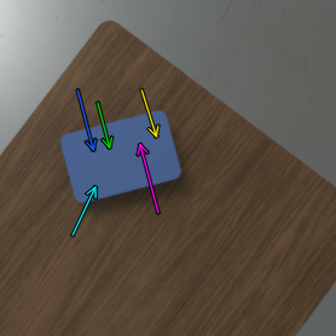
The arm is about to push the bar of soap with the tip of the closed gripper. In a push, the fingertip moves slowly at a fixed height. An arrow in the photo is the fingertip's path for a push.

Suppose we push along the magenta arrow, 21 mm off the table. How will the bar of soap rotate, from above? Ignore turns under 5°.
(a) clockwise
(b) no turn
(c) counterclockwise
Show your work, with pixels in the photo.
The push goes from [158, 213] to [140, 144].
In the photo, it goes mostly up.
The center of mass is at [118, 156].
The push's line passes right of the center of mass.
Pushing up, right of the center of mass, turns it counterclockwise.
Answer: c
